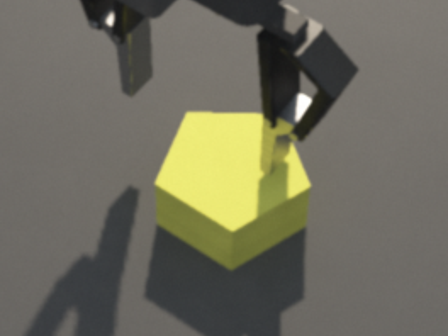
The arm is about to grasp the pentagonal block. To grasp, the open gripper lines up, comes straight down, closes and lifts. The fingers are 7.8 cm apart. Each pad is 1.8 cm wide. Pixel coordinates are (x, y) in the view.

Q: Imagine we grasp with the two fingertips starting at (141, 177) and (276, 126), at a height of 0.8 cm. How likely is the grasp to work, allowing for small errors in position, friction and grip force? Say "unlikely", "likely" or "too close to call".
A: unlikely
